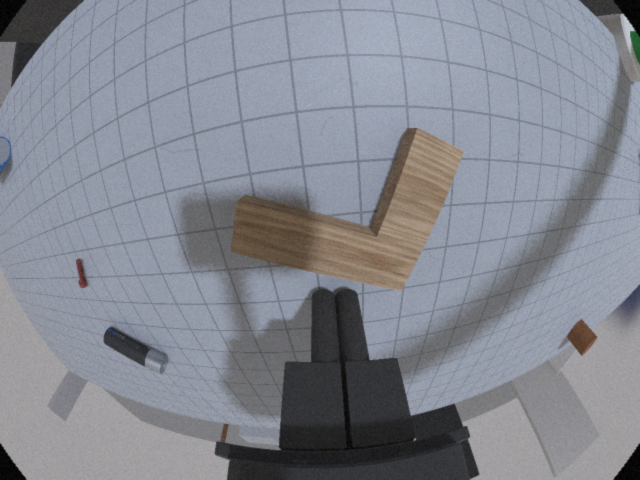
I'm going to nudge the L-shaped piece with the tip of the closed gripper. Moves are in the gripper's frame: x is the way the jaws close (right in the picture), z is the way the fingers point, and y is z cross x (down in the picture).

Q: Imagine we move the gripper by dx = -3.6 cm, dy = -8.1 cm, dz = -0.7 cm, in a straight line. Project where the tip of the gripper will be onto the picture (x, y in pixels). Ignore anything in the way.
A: (255, 158)

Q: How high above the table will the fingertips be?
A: 2.0 cm

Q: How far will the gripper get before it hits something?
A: About 1.3 cm
